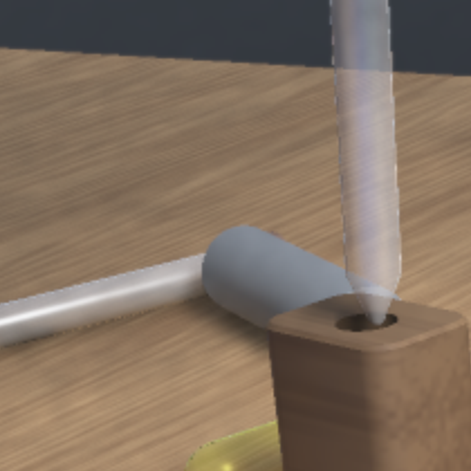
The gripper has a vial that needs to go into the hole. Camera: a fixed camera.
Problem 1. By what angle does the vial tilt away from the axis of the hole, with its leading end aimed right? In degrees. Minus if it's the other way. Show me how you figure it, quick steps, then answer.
Leading end at (376,321)
50 mm back along its center line: (362,66)
If it were straight, that would be at (348,66)
The difference has a component of 13.7 px right
At about 5.34 px/mm, that's 13.7 / 5.34 = 2.6 mm
Its top leans asin(2.6 / 50) = 3° that way, so its leading end points left
So: -3
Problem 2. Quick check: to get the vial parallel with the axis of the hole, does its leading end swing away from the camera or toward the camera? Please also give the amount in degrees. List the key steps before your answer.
If it were straight, the vial would be seen about 74° from end-on
It's seen about 73° from end-on
Its top leans 74 - 73 = 1° toward the camera, so its leading end points away from the camera
So: toward, 1°
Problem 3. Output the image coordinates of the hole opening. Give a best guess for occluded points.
(366,322)
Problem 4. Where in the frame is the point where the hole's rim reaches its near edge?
(367,330)
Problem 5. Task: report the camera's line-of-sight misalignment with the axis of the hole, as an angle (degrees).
74°
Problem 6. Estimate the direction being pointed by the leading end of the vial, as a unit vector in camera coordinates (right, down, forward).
[0.02, 0.93, 0.37]
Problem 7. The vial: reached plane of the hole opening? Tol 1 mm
yes
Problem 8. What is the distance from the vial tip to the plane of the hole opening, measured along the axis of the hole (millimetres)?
0.2 mm
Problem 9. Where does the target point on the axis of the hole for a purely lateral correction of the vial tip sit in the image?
(366,320)
